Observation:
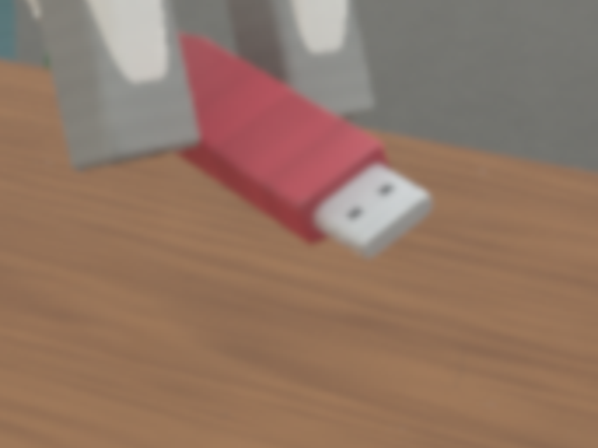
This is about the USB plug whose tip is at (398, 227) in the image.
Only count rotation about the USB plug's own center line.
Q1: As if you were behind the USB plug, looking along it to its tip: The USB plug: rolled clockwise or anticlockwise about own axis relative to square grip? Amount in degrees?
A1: 27° clockwise
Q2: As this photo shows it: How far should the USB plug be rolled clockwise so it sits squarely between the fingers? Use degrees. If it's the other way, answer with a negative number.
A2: 27
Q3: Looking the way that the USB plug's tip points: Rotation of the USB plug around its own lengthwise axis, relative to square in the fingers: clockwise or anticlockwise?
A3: clockwise
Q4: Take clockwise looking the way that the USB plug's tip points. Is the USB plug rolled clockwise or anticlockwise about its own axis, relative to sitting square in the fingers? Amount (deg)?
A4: 27° clockwise
